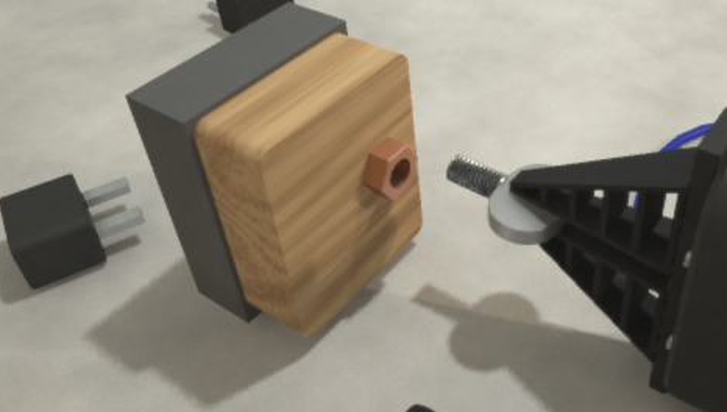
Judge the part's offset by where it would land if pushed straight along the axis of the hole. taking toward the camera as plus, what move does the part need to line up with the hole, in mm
+9 mm

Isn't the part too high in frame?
Yes

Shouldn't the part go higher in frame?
No
